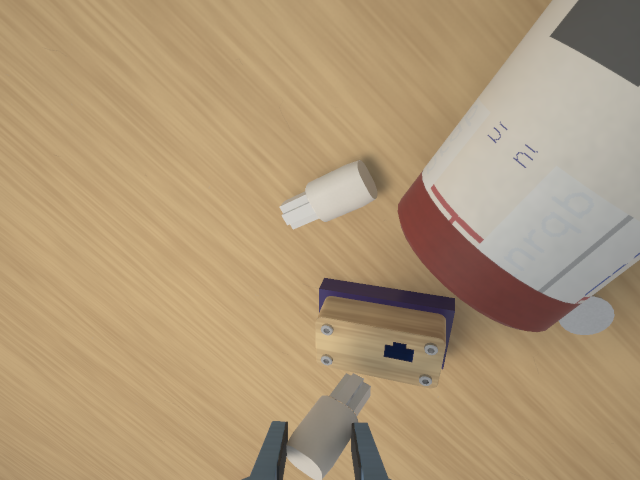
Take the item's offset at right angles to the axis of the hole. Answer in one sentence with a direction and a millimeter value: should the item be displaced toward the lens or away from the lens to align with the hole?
It should be displaced 9.8 mm toward the lens.
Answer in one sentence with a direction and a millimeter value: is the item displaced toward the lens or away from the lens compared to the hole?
It is displaced 9.8 mm away from the lens.
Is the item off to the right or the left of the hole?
It's off to the left.
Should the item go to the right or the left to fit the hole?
It should go to the right.
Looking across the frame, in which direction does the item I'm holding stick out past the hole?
To the left.
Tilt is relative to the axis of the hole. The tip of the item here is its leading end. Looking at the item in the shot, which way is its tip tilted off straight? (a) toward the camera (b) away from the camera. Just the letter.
a
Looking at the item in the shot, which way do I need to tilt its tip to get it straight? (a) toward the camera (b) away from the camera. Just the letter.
b
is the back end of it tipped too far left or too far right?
left
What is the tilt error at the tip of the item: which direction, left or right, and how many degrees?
Right, 18°
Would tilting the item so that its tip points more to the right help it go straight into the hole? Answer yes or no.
no
